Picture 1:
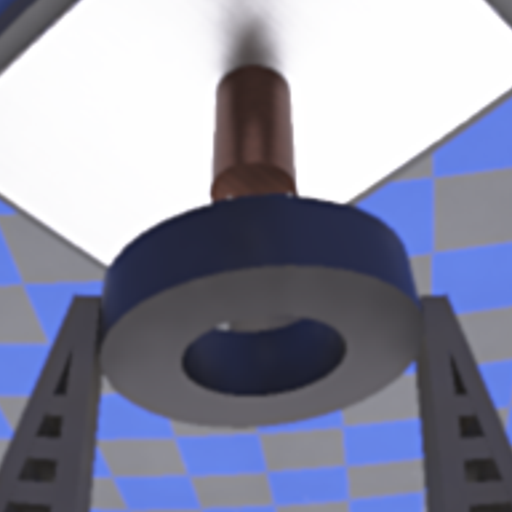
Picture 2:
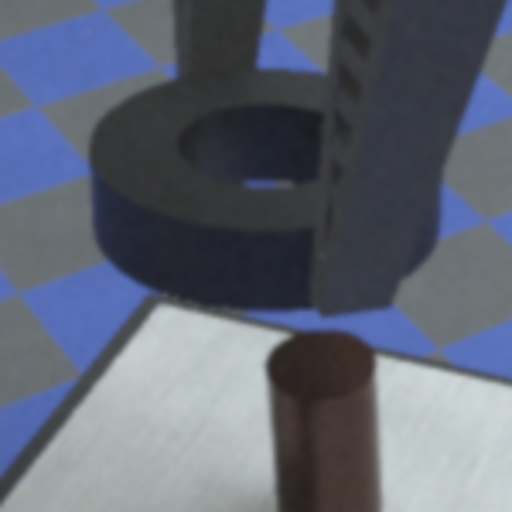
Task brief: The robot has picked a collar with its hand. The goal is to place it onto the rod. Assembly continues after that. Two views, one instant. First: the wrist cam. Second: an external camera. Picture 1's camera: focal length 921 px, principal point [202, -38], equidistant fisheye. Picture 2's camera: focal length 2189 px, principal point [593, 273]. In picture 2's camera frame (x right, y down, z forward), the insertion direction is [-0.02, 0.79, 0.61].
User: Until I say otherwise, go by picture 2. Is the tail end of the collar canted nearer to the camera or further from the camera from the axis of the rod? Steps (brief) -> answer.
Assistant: If it were straight, the collar would be seen about 54° from end-on
It's seen about 61° from end-on
Its tail end leans 61 - 54 = 7° further from the camera, so its leading end points nearer to the camera
Answer: Further
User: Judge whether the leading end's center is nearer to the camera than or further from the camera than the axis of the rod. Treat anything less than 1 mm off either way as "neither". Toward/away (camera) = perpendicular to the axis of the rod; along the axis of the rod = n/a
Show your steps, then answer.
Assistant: Picture 2: leading end at [268, 223], rod at [320, 363]
Picture 1: leading end at [257, 290], rod at [253, 195]
Let g be the gap along the axis, d the offset away from picture 2's camera, and s the offset to the right in picture 2
s ≈ -5.5 mm
In picture 2 it looks 18.7 mm out along the axis: 0.77 g + 0.64 d + 0.01 s = 18.7
In picture 1 it looks 0.4 mm across the axis (right is positive): 0.94 d - 0.33 s = 0.4
Solving: g = 25.6 mm, d = -1.5 mm
Answer: Nearer
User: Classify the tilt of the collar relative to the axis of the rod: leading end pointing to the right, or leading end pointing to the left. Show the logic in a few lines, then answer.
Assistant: Leading end at [268, 223]
10 mm back along its center line: [268, 155]
If it were straight, that would be at [263, 160]
The difference has a component of 5.5 px to the right
At about 7.93 px/mm, that's 5.5 / 7.93 = 0.7 mm
Its tail end leans asin(0.7 / 10) = 4° that way, so its leading end points to the left
Answer: Left
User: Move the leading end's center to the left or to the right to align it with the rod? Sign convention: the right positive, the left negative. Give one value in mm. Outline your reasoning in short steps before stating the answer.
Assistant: Leading end at [268, 223], rod at [320, 363]
Gap along the axis ≈ 25.7 mm
Pushed straight on, it lands at [280, 374]
Its miss has a component of 40.7 px to the left
Scale that way ≈ 7.33 px/mm
Offset = 40.7 / 7.33 = 5.6 mm
Answer: +5.6
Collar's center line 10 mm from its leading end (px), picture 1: [263, 348]
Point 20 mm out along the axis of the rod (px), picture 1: [254, 285]
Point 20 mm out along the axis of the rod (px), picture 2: [313, 248]
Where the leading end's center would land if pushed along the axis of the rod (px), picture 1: [256, 170]
